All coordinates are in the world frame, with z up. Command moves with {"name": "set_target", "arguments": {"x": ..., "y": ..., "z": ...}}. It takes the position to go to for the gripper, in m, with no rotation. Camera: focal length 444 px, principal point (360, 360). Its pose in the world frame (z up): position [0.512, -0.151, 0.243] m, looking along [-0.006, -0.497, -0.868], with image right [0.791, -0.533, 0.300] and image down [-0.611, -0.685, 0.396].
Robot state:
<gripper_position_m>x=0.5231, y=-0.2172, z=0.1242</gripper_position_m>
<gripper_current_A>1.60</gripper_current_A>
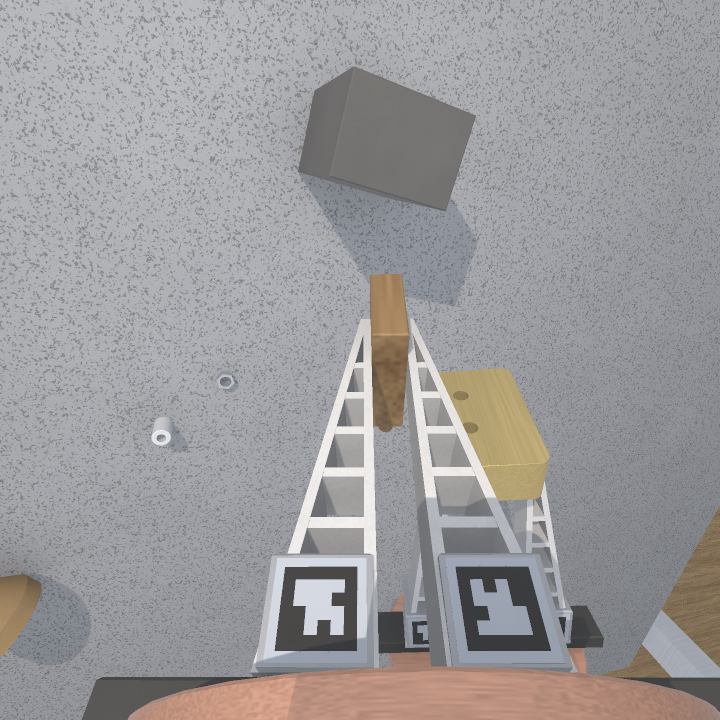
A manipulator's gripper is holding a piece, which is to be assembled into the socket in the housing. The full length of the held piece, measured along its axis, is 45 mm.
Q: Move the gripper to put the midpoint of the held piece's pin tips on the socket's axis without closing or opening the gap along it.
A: {"name": "set_target", "arguments": {"x": 0.5453, "y": -0.2298, "z": 0.1347}}

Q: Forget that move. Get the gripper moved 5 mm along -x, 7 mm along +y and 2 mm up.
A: {"name": "set_target", "arguments": {"x": 0.5181, "y": -0.2102, "z": 0.1262}}
